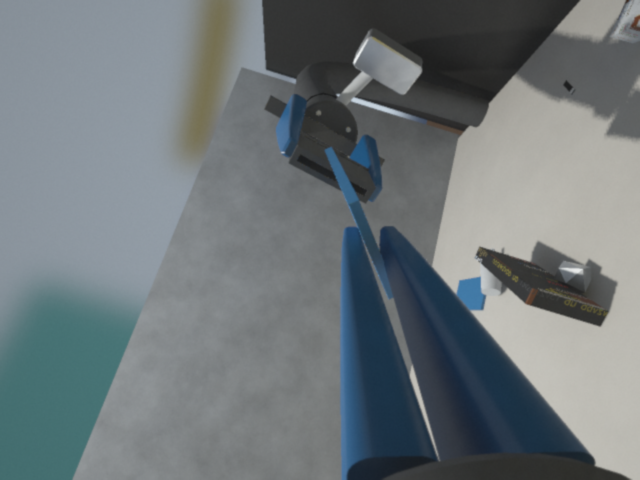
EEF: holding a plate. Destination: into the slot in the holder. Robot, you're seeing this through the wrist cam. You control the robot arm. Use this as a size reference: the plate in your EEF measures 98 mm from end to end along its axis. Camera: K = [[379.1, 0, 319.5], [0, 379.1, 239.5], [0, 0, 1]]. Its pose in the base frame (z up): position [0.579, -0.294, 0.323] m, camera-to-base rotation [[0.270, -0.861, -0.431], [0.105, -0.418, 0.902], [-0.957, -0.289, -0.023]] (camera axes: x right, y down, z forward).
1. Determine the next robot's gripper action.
Tilt the plate's rear end 4° left, pivoting on its tip. Roll it 38° counterclockwise, as seen from its rear end. Move the plate 6 mm left and 4 mm towards the camera. Then slide it straight in.
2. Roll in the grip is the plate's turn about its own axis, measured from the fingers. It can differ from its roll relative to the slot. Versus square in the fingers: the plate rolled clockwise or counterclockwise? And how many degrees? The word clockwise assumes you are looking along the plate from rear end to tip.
23° counterclockwise
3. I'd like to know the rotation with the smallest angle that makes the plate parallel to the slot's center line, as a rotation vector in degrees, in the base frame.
[-4, 0, -1]
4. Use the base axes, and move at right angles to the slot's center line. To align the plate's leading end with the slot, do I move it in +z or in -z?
+z
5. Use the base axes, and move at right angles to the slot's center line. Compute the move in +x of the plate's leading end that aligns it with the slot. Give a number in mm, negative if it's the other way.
1
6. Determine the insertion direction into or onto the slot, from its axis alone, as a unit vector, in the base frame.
[0.00, 0.99, 0.13]
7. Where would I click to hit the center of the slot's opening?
(332, 175)
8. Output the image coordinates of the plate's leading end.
(343, 184)
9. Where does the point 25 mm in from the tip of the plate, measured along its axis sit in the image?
(349, 197)
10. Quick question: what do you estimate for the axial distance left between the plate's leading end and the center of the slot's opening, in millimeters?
10
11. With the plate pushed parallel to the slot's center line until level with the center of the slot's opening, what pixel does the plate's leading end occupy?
(342, 179)
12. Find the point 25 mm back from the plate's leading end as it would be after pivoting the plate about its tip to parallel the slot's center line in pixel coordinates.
(346, 197)
